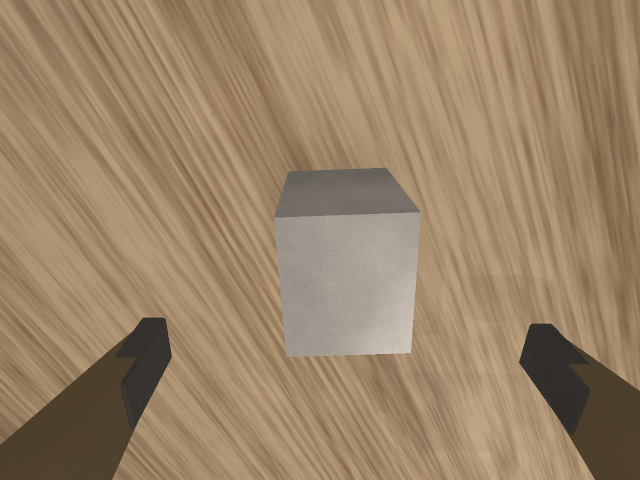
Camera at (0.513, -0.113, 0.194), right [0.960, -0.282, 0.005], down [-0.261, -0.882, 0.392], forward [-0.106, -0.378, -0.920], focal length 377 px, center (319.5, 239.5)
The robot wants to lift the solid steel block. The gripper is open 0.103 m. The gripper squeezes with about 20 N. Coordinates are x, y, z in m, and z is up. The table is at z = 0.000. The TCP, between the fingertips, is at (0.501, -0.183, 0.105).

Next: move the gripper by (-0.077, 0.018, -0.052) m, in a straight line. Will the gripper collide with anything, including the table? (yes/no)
yes
